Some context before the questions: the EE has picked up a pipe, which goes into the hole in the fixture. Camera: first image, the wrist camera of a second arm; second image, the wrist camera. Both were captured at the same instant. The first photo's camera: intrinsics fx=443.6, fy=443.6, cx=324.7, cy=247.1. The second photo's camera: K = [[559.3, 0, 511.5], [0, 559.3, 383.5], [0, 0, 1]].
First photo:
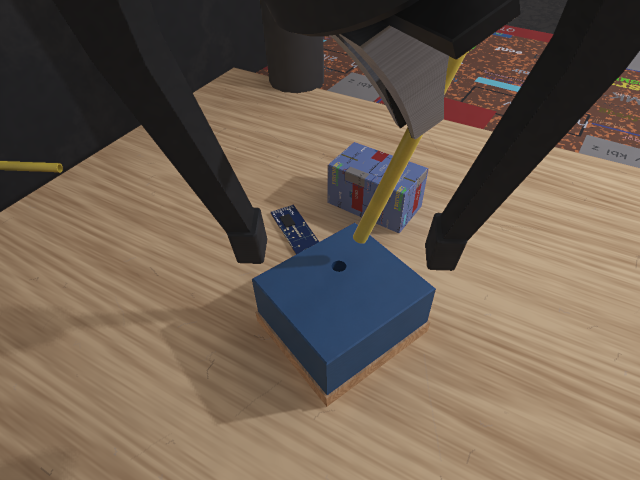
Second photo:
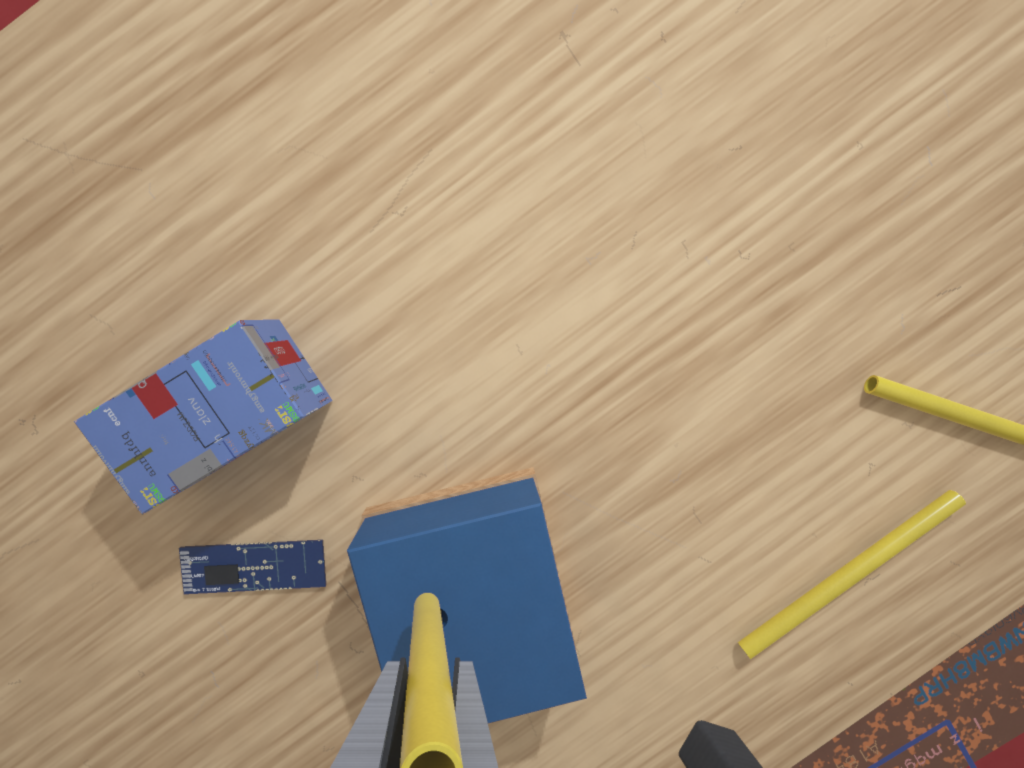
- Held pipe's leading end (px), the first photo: (359, 238)
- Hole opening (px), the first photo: (338, 266)
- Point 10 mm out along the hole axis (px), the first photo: (339, 254)
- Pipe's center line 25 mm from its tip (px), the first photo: (376, 205)
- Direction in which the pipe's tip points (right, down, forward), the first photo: [-0.31, 0.69, 0.65]
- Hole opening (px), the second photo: (435, 619)
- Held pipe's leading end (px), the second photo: (426, 606)
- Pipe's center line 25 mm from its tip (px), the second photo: (427, 622)
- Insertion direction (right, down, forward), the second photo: [-0.06, -0.12, 0.99]
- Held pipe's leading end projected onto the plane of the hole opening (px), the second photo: (431, 583)
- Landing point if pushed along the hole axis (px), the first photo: (358, 257)
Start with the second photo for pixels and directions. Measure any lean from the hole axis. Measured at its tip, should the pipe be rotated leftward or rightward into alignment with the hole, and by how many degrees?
Rightward, 3°
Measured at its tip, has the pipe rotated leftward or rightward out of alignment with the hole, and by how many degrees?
Leftward, 3°
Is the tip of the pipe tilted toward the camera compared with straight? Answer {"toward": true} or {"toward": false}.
{"toward": false}
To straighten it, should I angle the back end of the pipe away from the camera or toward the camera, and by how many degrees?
Away from the camera, 19 degrees
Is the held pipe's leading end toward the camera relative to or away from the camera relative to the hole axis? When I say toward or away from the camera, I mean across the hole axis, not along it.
Toward
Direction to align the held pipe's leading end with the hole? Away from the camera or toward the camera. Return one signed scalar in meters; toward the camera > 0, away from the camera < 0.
-0.0130
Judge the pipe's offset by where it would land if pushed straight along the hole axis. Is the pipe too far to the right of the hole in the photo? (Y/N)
N
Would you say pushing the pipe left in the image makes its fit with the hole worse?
Yes
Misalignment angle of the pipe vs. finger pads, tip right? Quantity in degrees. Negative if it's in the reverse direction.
-9
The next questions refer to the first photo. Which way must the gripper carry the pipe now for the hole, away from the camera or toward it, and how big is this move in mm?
Toward the camera, 7.6 mm.
